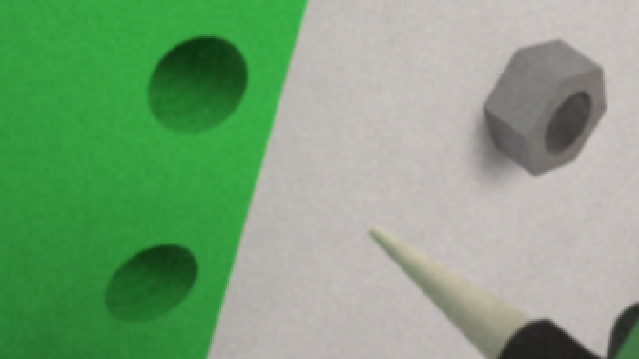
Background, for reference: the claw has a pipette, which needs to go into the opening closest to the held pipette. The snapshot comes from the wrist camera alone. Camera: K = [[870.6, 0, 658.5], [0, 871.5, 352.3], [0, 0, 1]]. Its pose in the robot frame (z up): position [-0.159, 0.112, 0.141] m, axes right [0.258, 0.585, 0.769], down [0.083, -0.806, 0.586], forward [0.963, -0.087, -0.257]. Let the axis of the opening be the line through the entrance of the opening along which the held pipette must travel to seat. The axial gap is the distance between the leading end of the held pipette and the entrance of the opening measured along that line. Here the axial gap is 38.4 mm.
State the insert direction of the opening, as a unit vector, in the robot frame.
[0.00, 0.00, -1.00]
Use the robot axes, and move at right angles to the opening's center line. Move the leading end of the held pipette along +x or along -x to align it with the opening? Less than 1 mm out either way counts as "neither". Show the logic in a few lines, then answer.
Move down in the image ≈ -0.6 mm, along [-0.19, -0.98, 0.00]
Move farther from the camera ≈ -0.1 mm, along [0.98, -0.19, 0.00]
x: -0.6 × -0.19 + -0.1 × 0.98 = 0.0 mm
Answer: neither
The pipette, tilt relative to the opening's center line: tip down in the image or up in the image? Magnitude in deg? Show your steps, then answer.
Tip at (373, 230)
20 mm back along its center line: (477, 313)
If it were straight, that would be at (477, 314)
The difference has a component of 0.1 px up in the image
At about 7.61 px/mm, that's 0.1 / 7.61 = 0.0 mm
Its rear end leans asin(0.0 / 20) = 0° that way
Answer: 0°
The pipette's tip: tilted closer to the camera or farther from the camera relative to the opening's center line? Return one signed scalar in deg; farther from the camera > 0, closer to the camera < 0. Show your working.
Tip at (373, 230)
20 mm back along its center line: (477, 313)
If it were straight, that would be at (477, 314)
The difference has a component of 0.3 px closer to the camera
At about 3.34 px/mm, that's 0.3 / 3.34 = 0.1 mm
Its rear end leans asin(0.1 / 20) = 0° that way
Answer: 0
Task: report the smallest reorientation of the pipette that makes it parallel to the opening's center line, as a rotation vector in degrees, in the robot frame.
[0, 0, 0]
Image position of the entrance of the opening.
(200, 86)
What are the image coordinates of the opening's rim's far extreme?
(232, 112)
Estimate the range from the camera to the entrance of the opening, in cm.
15.2 cm
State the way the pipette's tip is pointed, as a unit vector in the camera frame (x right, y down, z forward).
[-0.77, -0.58, 0.26]
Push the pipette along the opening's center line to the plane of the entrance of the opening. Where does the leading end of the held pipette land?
(197, 89)
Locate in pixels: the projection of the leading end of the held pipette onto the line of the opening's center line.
(376, 227)
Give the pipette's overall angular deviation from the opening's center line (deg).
0°
